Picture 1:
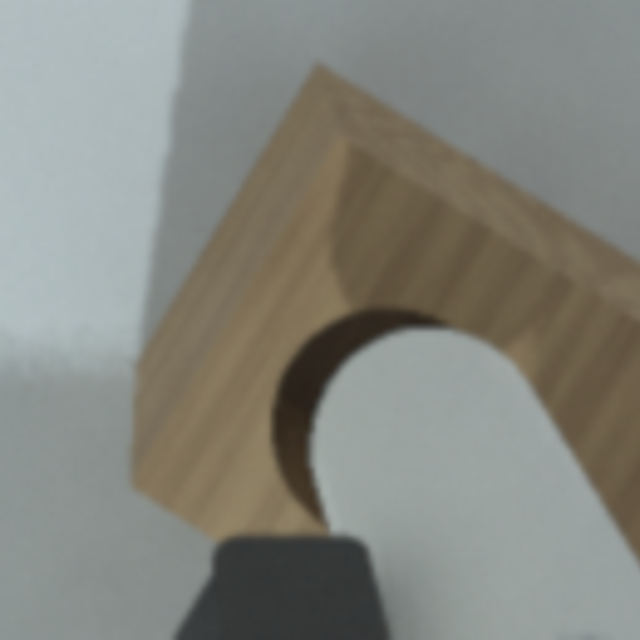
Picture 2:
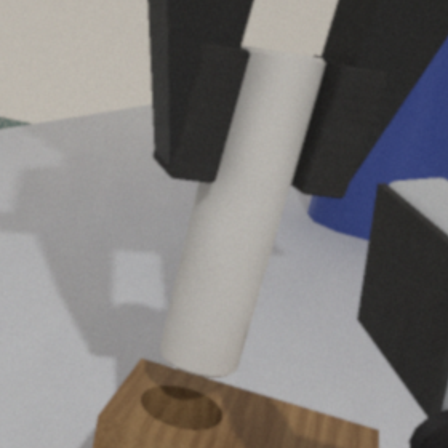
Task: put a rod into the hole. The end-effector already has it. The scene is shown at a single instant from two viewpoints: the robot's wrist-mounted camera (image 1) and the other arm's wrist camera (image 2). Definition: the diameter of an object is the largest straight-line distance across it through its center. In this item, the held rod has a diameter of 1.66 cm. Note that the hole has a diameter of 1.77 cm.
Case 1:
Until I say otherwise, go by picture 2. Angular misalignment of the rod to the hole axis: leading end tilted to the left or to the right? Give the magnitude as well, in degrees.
left, 1°
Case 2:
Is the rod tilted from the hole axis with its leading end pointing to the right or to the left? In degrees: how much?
left, 1°
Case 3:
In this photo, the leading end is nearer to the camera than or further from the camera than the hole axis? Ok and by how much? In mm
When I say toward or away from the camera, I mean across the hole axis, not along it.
further, 2.5 mm
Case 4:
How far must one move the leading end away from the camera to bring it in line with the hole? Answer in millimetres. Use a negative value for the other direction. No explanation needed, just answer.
-2.5
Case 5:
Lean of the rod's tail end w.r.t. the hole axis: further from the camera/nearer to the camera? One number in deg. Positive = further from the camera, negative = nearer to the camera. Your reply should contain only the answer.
2
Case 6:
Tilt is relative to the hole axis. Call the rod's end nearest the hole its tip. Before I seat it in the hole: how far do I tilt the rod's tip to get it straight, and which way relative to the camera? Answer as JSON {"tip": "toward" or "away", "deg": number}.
{"tip": "away", "deg": 2}
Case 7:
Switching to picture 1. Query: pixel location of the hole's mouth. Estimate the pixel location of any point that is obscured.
(388, 427)
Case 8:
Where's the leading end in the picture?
(428, 445)
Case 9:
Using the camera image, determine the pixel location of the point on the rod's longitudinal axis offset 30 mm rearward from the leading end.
(492, 592)
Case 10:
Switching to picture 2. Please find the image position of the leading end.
(197, 360)
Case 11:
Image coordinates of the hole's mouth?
(181, 406)
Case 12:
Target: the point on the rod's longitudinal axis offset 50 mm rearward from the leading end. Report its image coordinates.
(260, 118)
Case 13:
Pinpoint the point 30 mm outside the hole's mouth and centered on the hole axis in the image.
(211, 277)
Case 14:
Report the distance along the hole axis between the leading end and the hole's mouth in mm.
10.5 mm
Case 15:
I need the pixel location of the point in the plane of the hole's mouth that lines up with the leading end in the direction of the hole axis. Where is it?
(187, 402)
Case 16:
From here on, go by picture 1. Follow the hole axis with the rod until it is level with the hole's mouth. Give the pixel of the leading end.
(415, 402)
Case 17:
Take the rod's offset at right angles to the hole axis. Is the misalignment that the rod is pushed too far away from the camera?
No
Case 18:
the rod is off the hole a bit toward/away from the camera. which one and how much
toward, 1.2 mm
